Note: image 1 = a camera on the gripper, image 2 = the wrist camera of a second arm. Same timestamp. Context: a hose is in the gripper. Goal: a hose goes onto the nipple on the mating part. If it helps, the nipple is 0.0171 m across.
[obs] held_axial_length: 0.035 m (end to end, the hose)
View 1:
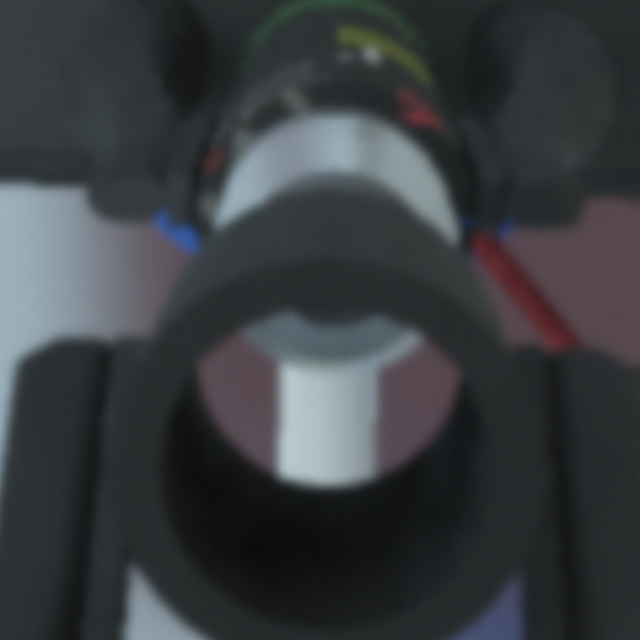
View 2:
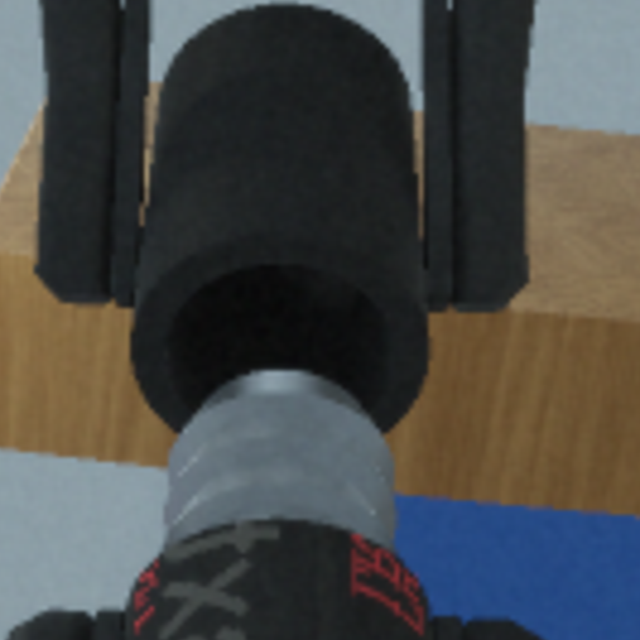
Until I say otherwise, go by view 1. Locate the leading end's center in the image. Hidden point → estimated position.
(329, 357)
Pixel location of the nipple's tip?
(335, 267)
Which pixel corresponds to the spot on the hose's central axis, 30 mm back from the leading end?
(327, 452)
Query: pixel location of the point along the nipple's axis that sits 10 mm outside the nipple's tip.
(334, 296)
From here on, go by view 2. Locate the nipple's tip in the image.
(282, 435)
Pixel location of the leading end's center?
(279, 357)
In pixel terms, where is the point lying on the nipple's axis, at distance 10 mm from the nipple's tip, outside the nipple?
(283, 350)
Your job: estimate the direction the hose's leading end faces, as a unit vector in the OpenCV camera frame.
[0.00, 0.50, -0.87]
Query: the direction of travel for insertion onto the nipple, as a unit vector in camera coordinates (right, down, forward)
[-0.01, 0.54, -0.84]
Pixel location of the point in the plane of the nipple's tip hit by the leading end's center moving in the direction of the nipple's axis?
(279, 380)
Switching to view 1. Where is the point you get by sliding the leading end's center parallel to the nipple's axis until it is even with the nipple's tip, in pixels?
(329, 348)
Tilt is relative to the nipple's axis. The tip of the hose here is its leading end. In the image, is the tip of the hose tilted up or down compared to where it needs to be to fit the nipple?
down
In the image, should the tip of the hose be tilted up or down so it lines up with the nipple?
up
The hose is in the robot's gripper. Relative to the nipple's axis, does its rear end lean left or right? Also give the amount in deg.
0°
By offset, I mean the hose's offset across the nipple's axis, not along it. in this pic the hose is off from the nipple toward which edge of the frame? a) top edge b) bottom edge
b
